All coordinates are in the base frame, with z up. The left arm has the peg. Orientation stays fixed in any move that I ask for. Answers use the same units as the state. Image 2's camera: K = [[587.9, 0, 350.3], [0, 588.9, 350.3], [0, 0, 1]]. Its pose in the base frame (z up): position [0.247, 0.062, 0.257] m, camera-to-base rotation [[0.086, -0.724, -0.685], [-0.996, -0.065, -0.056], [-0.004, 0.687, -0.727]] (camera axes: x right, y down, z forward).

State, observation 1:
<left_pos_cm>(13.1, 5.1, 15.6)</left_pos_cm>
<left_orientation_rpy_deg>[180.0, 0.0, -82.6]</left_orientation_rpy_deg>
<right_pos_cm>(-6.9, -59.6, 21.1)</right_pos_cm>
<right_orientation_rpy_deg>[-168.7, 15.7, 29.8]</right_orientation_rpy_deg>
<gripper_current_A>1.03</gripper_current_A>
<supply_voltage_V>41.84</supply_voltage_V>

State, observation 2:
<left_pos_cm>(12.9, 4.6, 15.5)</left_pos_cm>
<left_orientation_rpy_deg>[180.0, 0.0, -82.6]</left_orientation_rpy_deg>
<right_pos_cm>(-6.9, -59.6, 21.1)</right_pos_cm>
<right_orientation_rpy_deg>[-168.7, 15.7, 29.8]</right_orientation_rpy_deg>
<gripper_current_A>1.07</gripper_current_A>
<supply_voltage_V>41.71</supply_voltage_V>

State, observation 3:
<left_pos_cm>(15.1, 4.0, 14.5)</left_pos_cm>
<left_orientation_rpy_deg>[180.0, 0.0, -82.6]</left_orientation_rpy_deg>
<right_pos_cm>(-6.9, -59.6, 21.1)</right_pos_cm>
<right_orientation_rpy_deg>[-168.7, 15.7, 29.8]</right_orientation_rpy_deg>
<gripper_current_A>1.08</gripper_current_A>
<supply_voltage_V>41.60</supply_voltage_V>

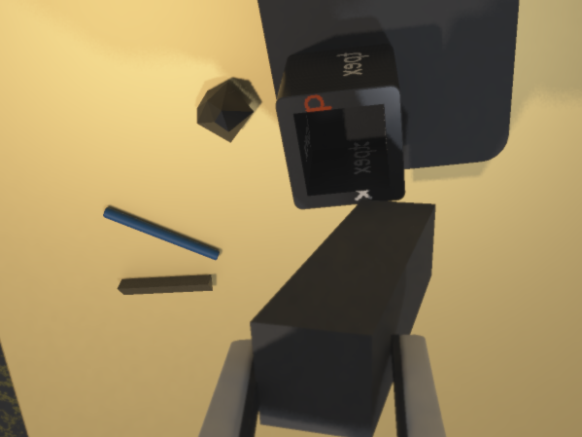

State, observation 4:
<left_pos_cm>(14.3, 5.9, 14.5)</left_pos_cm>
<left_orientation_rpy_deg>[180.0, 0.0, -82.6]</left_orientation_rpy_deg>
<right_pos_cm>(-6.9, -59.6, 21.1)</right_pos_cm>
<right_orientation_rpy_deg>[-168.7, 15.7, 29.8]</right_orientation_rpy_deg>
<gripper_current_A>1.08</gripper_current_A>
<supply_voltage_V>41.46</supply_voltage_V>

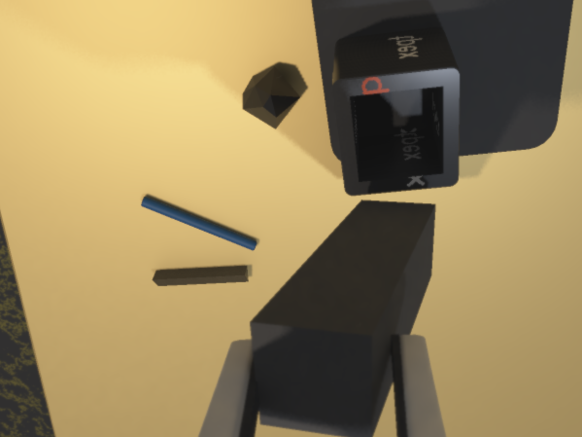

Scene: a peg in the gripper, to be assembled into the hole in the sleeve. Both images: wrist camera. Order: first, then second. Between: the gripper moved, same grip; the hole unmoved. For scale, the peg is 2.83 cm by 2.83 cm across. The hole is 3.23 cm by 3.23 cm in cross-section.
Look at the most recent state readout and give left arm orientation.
[180.0, 0.0, -82.6]
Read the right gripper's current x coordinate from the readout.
-6.9
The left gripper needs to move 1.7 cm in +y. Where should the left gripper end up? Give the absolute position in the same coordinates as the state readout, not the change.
(14.3, 7.6, 14.5)
